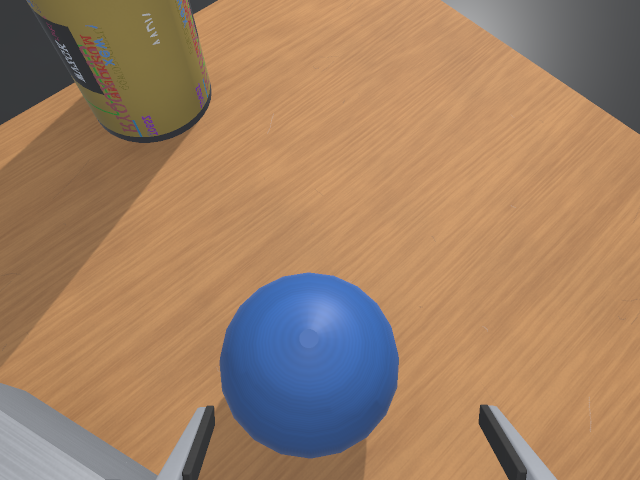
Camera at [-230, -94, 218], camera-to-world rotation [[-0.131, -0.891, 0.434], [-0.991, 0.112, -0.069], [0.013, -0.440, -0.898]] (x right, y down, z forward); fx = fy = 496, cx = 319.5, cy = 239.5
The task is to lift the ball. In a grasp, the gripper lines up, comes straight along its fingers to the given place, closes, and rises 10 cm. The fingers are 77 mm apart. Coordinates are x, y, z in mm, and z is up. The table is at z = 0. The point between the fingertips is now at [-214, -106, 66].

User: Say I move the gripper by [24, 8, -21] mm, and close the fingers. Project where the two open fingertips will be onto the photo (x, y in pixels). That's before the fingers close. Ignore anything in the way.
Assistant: [199, 353] and [419, 352]

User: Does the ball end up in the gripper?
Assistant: Yes.
